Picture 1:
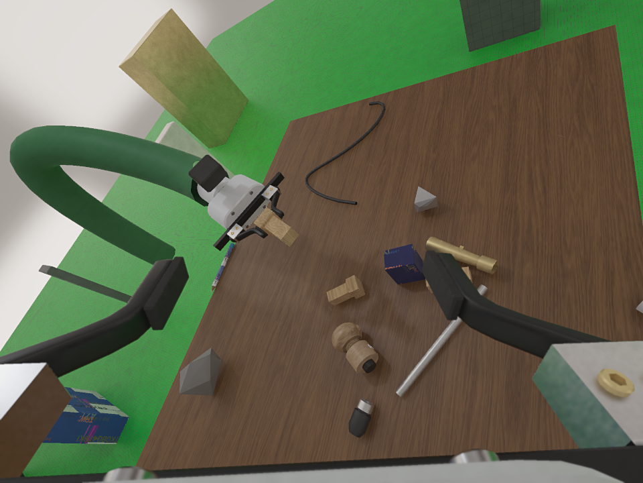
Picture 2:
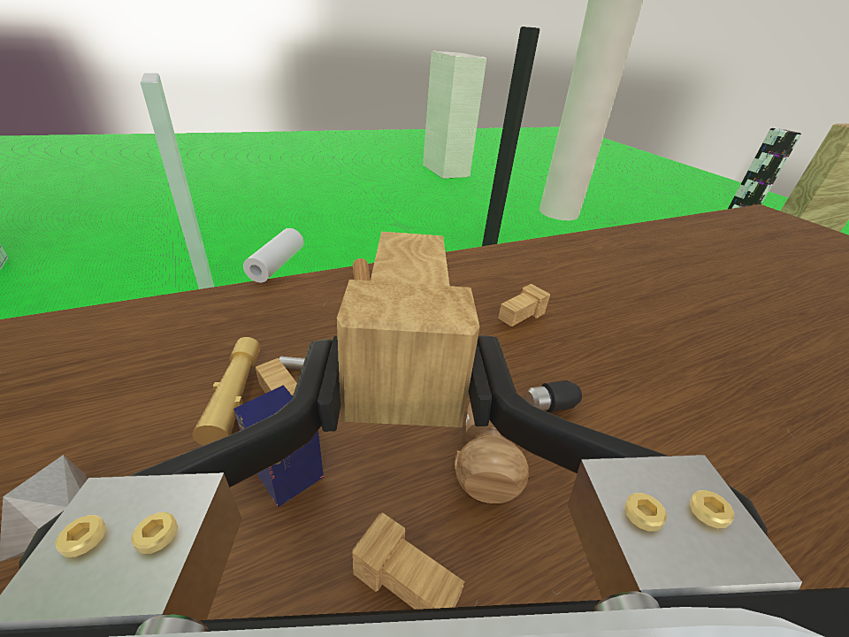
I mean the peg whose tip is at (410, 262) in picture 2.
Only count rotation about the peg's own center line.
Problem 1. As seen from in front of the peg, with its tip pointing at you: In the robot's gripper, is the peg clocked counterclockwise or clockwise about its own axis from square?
counterclockwise
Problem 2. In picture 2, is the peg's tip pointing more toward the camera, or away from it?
away
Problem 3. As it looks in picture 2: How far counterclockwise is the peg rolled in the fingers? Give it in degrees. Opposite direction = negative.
-4
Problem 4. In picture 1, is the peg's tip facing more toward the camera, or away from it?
toward
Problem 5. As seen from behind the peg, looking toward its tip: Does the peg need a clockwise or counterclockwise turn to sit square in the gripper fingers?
counterclockwise
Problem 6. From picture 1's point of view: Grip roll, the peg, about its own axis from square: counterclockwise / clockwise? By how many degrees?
counterclockwise, 4°
